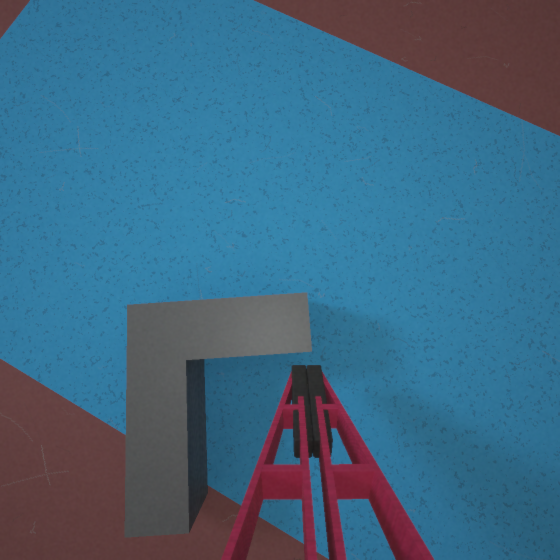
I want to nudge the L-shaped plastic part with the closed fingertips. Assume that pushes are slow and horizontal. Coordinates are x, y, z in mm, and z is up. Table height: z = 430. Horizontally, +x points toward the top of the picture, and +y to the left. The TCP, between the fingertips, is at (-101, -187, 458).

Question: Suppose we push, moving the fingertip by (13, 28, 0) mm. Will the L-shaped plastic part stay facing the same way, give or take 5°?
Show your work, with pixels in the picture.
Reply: The push goes from (305, 373) to (247, 344).
In the picture, it goes mostly left.
The center of mass is at (200, 374). Projected to the push's height, it's at (194, 377).
The push's line passes above the center of mass.
Pushing left, above the center of mass, turns it counterclockwise.
Answer: No
